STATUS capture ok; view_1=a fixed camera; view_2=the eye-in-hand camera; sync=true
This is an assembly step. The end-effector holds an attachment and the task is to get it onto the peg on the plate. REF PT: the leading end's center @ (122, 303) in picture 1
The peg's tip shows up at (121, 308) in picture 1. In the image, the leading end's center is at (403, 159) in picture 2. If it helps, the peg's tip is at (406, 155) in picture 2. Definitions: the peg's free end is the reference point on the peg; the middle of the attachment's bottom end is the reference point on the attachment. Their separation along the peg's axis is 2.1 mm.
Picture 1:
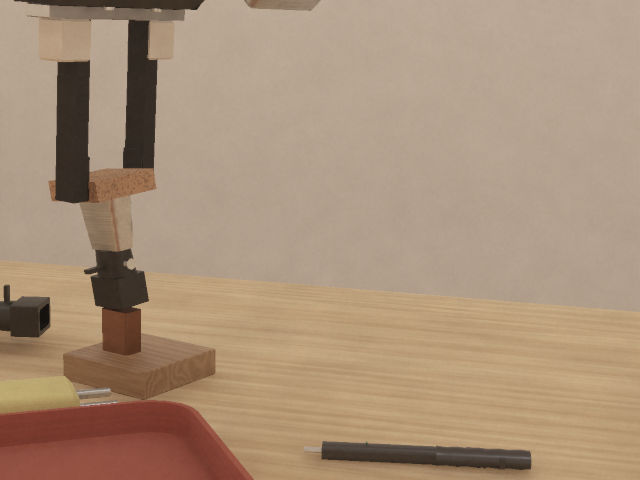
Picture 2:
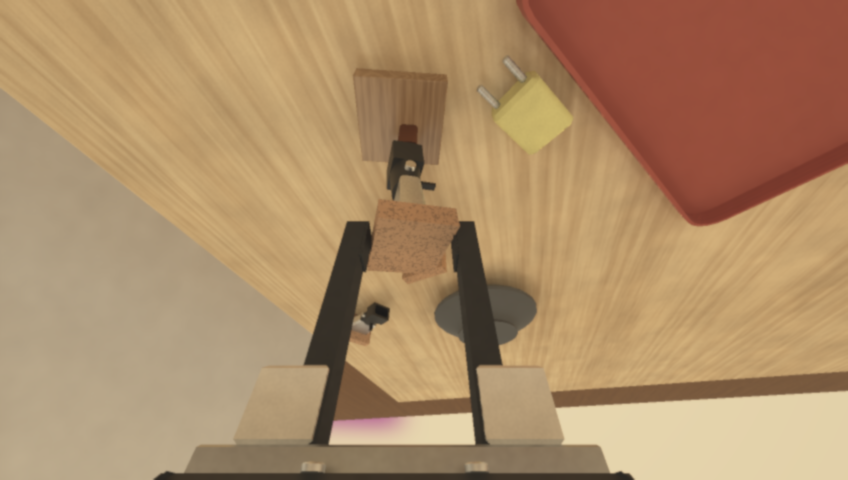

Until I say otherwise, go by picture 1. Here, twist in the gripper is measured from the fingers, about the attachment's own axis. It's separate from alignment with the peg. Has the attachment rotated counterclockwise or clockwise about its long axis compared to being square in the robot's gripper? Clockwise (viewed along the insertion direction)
clockwise

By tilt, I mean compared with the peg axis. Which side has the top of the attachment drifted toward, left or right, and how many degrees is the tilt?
Left, 9°

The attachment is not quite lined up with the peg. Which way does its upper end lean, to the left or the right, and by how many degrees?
To the left, 9°

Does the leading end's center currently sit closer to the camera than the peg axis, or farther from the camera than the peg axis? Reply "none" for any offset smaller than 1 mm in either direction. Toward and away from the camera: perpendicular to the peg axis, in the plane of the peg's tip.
farther

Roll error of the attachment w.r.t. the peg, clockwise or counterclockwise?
clockwise

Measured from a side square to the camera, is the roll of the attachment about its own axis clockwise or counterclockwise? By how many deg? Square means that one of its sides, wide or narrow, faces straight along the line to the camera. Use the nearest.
counterclockwise, 33°
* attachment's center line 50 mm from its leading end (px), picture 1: (105, 204)
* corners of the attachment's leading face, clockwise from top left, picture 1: (94, 306), (122, 297), (150, 300), (121, 310)
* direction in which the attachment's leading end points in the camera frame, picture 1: [0.13, 0.97, 0.19]
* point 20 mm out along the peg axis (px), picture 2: (405, 175)
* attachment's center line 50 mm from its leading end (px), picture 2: (408, 225)
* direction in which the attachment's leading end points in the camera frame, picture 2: [-0.08, -0.81, 0.58]
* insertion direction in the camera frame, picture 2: [0.00, -0.73, 0.68]
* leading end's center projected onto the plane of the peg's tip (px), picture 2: (403, 157)
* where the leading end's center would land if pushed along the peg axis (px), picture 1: (122, 307)

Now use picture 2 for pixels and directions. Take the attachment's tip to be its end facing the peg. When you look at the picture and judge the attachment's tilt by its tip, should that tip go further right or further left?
The tip should go further right.

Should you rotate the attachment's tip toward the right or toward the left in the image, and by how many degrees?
Toward the right, 6°
